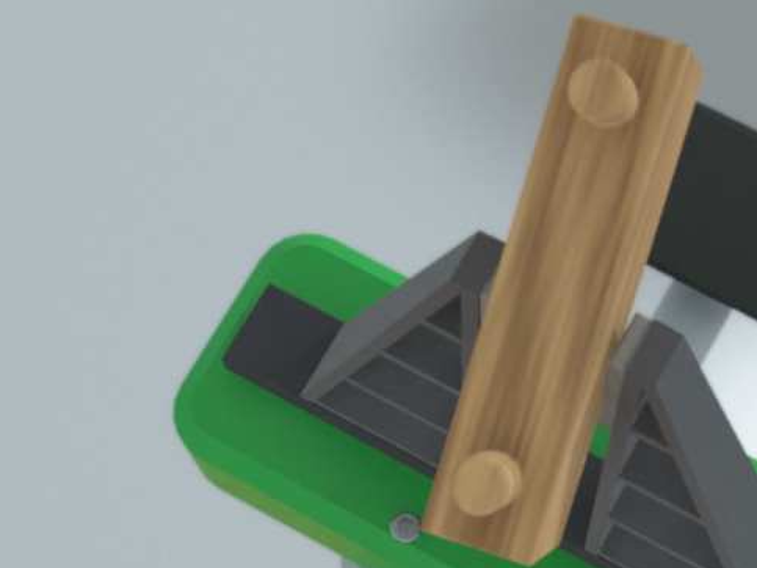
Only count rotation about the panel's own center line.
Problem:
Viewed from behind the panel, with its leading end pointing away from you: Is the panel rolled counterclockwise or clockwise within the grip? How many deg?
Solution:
clockwise, 10.1°
